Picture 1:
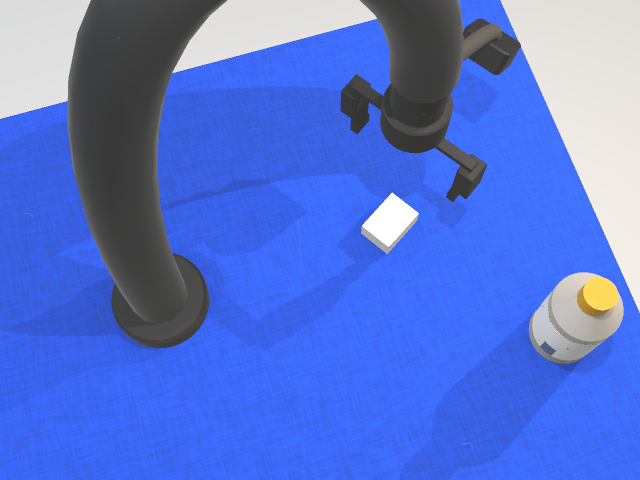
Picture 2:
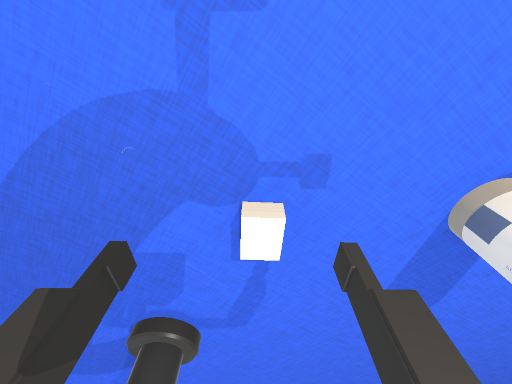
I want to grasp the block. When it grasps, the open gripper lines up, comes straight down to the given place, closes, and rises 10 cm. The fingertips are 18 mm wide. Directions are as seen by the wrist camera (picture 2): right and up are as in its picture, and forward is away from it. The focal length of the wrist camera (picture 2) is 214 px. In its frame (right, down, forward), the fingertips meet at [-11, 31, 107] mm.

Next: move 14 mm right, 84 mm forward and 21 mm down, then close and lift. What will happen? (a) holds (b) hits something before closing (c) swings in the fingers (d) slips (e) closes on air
a

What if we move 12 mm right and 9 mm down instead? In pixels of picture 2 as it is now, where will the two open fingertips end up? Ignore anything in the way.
[157, 270] and [360, 271]

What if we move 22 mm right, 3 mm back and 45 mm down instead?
[174, 348] and [383, 348]
